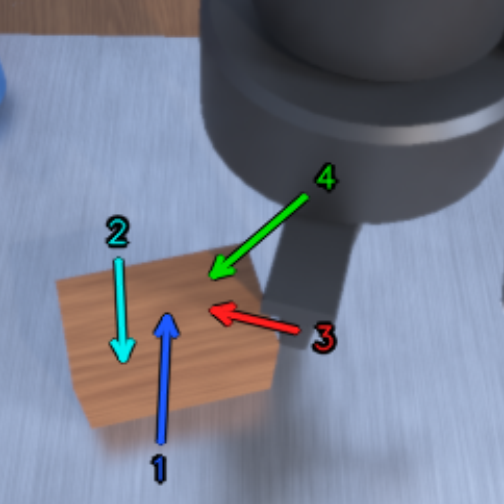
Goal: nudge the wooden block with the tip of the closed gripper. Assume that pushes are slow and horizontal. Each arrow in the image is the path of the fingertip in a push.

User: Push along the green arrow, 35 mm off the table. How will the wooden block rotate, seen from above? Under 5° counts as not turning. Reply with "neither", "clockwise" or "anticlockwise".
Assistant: neither
